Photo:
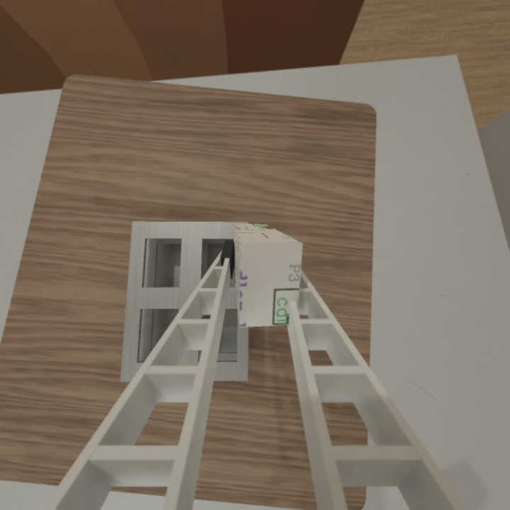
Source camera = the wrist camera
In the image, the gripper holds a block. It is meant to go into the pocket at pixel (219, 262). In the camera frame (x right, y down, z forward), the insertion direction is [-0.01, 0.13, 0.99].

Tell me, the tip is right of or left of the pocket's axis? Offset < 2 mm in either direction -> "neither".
right
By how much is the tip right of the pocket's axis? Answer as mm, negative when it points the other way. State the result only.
25
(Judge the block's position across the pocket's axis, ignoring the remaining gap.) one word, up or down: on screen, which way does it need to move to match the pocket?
down
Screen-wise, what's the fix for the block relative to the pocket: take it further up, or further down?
Take it further down on the screen.
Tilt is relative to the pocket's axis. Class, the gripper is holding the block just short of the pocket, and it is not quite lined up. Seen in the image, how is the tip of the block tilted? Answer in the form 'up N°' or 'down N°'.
up 21°
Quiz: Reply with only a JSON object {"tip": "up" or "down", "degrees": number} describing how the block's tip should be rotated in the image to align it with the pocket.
{"tip": "down", "degrees": 21}
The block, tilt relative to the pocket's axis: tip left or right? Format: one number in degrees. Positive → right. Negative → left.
-6
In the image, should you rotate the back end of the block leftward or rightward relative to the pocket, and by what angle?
Leftward, 6°
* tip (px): (249, 246)
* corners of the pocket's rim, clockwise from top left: (202, 238), (238, 238), (237, 287), (200, 287)
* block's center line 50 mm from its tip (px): (259, 266)
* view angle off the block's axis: 12°
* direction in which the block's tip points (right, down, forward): [-0.13, -0.23, 0.97]
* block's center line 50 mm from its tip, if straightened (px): (248, 230)
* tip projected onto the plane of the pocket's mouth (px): (249, 251)
